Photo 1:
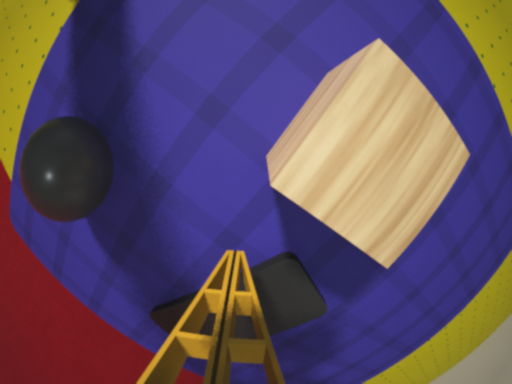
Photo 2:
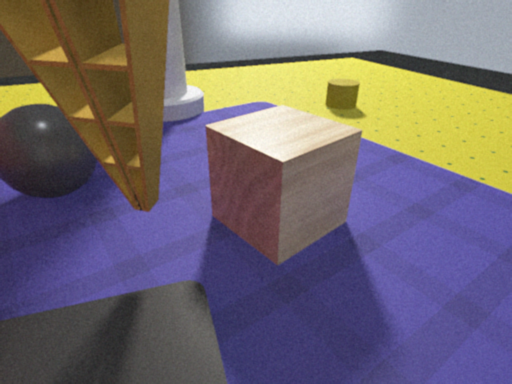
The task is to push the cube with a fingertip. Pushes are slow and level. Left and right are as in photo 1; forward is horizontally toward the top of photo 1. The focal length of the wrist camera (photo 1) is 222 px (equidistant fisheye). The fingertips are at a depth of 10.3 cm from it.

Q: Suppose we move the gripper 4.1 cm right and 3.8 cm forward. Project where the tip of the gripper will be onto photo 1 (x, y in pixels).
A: (329, 180)

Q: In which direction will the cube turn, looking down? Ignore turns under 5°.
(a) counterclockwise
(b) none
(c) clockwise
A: b

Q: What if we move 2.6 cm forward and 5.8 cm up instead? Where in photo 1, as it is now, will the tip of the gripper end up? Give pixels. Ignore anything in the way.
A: (200, 312)

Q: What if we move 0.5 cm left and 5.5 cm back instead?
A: (232, 327)

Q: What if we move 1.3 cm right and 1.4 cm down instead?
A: (262, 243)

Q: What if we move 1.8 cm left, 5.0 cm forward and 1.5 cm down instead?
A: (198, 148)
